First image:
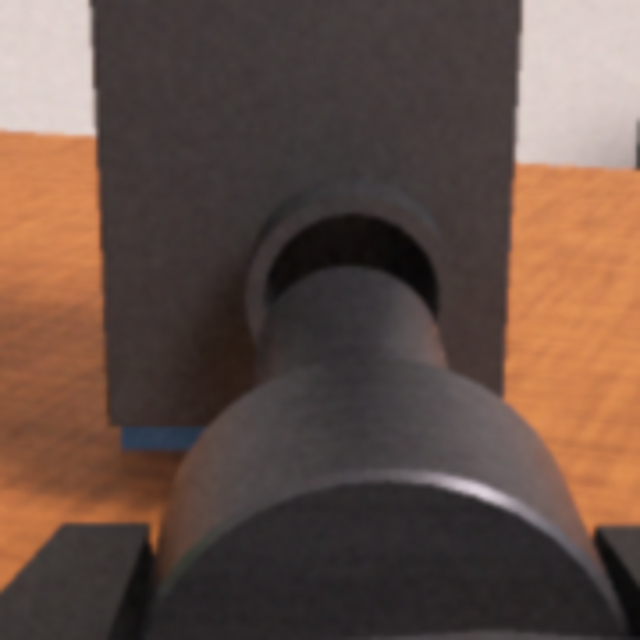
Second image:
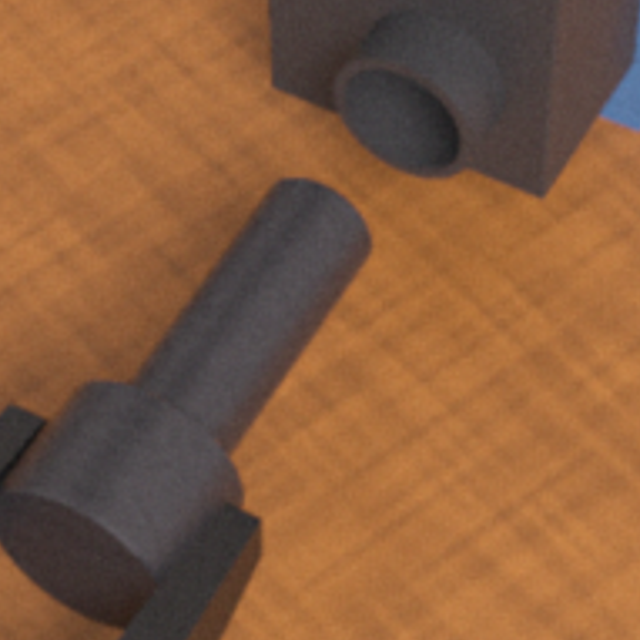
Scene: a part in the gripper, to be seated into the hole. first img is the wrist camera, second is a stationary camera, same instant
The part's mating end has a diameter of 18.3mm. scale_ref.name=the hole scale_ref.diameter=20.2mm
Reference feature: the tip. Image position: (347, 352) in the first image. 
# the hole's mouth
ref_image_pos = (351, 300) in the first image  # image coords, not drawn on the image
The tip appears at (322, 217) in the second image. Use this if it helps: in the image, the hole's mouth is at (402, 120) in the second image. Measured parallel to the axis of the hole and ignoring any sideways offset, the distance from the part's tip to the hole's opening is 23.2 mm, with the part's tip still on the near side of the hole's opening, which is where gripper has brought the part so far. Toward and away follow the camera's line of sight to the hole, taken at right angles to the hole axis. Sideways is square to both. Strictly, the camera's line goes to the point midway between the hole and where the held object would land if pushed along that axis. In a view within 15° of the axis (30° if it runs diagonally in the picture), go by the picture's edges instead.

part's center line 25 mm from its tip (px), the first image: (356, 439)
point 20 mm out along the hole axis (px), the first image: (357, 351)
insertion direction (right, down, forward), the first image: [0.03, -0.34, 0.94]
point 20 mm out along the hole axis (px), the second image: (339, 209)
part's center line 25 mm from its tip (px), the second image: (238, 335)
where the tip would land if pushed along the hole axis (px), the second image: (396, 113)
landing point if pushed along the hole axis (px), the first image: (342, 293)
